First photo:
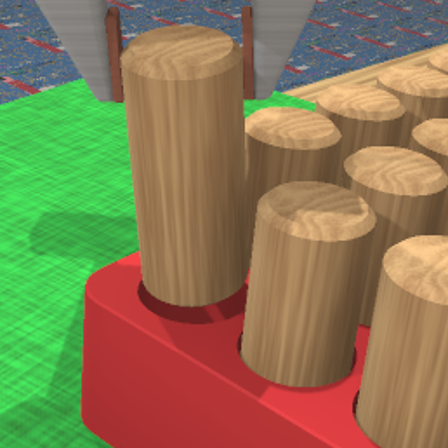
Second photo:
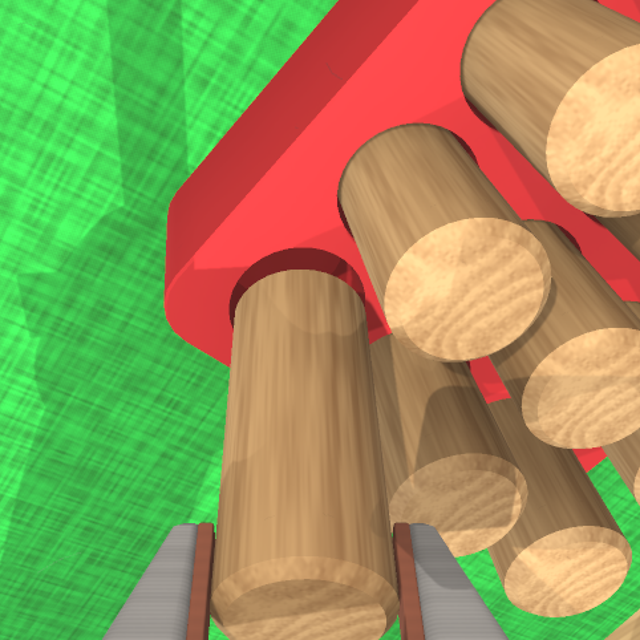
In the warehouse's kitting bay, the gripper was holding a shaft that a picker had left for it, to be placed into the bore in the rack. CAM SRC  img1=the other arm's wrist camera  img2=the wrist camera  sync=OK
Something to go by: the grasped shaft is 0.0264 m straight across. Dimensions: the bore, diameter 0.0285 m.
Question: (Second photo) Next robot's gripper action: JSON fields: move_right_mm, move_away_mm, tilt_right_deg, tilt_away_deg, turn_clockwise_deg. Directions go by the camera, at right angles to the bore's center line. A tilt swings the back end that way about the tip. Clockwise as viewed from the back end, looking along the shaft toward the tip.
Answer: {"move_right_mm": -0.2, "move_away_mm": 0.6, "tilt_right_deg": 8, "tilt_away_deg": -6, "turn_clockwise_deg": 0}
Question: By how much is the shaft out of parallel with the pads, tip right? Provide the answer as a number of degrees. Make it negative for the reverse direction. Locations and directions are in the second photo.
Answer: 0
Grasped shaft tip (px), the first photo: (196,278)
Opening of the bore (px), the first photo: (194,291)
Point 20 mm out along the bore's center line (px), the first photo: (201,221)
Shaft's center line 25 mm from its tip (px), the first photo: (190,195)
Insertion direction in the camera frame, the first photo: [-0.14, 0.91, 0.39]
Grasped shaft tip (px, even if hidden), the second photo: (300,314)
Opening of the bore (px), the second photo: (297,307)
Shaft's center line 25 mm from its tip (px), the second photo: (301,408)
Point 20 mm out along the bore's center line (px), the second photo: (311,367)
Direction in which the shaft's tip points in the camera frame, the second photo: [0.00, -0.59, 0.81]
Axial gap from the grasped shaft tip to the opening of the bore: 4 mm
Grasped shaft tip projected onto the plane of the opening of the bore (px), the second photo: (297,304)
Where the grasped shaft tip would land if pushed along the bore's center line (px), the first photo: (195,290)
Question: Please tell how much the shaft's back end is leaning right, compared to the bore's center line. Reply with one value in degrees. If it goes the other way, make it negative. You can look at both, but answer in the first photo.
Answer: -7
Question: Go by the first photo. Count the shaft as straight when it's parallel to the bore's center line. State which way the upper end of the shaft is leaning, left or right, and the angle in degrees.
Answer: Left, 7 degrees
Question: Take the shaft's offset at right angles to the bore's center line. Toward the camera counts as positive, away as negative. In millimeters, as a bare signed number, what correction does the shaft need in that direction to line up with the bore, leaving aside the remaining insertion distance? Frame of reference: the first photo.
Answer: 1
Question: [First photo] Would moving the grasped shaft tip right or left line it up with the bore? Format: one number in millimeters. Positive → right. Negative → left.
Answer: 0
